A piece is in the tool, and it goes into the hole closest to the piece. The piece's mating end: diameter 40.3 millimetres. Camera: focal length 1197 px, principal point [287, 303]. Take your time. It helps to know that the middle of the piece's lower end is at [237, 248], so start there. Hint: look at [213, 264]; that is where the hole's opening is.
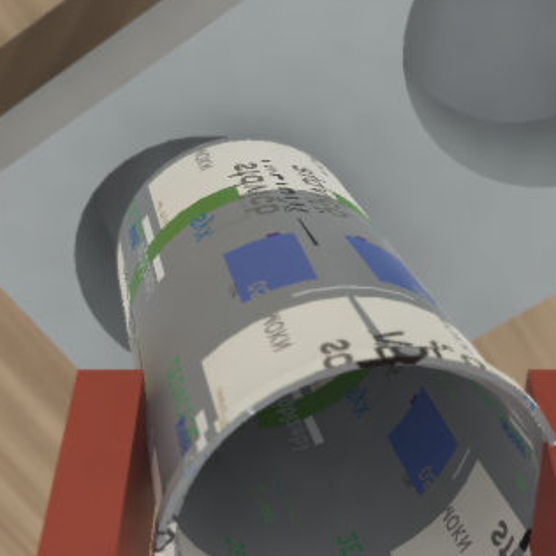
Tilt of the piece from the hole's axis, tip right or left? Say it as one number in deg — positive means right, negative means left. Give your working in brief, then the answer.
Tip at [237, 248]
50 mm back along its center line: [316, 423]
If it were straight, that would be at [223, 427]
The difference has a component of 92.0 px right
At about 7.58 px/mm, that's 92.0 / 7.58 = 12.1 mm
Its rear end leans asin(12.1 / 50) = 14° that way, so its tip points left
=> -14

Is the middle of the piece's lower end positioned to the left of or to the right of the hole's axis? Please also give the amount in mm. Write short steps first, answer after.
Tip at [237, 248], hole at [213, 264]
Gap along the axis ≈ 7.3 mm
Pushed straight in, it lands at [238, 228]
Its miss has a component of 22.0 px right
Scale that way ≈ 5.76 px/mm
Offset = 22.0 / 5.76 = 3.8 mm
=> right, 3.8 mm

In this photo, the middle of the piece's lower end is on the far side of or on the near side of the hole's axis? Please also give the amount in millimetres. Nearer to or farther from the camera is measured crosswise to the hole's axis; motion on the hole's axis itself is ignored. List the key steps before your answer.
Tip at [237, 248], hole at [213, 264]
Gap along the axis ≈ 7.3 mm
Pushed straight in, it lands at [238, 228]
Its miss has a component of 38.5 px to the near side
Scale that way ≈ 5.08 px/mm
Offset = 38.5 / 5.08 = 7.6 mm
=> near side, 7.6 mm

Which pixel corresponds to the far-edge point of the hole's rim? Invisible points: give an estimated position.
[203, 378]

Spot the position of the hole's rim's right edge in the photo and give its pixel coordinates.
[350, 277]

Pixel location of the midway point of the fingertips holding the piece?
[333, 430]

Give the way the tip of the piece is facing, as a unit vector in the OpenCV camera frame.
[-0.24, -0.50, 0.83]

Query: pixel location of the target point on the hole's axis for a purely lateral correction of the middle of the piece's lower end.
[211, 285]

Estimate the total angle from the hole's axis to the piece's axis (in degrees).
14°
